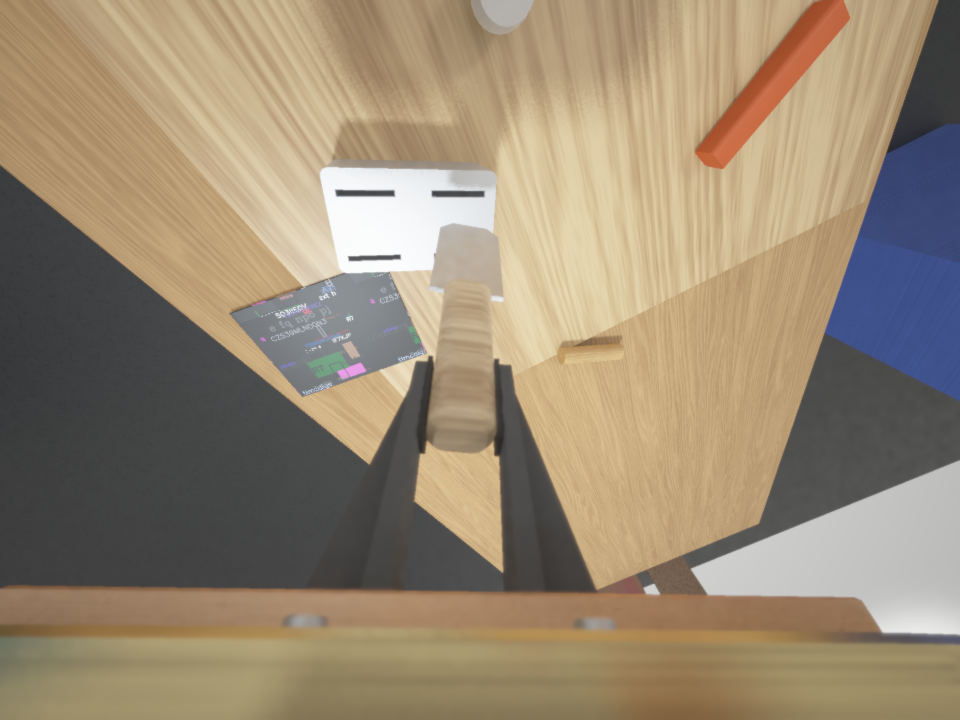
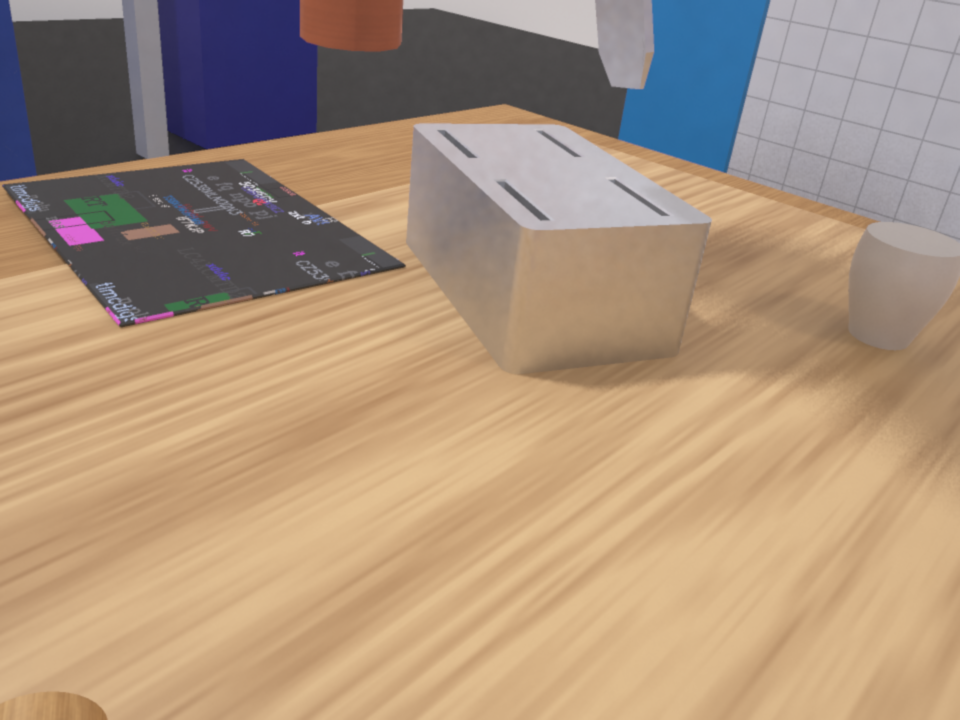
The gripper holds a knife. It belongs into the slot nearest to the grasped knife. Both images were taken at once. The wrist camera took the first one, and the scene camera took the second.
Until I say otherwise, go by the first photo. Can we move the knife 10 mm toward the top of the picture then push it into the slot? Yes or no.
No. Tilt the knife's rear end 12 deg to the right and 9 deg toward the top of the picture, pivoting on its tip. Twist it 7 deg anticlockwise, as seen from its rear end. Then make that move, and push it straight in.
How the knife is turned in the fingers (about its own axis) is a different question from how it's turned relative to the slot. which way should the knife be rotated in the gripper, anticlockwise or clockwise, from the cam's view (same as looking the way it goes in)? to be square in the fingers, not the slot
anticlockwise
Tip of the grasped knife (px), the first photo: (469, 226)
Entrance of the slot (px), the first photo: (458, 194)
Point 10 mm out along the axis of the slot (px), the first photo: (462, 197)
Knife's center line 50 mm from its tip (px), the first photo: (467, 283)
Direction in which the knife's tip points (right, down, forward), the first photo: [0.00, -0.72, 0.69]
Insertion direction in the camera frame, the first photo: [-0.21, -0.59, 0.78]
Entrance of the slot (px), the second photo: (637, 195)
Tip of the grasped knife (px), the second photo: (626, 87)
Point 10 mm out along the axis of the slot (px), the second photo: (645, 157)
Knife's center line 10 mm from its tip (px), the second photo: (624, 42)
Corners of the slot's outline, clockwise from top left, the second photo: (606, 177), (615, 177), (671, 215), (662, 215)
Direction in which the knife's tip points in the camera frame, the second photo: [0.13, 0.92, 0.37]
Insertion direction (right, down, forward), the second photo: [-0.11, 0.87, 0.49]
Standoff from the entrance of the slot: 27 mm
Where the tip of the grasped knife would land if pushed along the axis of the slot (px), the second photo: (606, 197)
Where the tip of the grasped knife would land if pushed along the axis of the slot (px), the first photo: (459, 213)
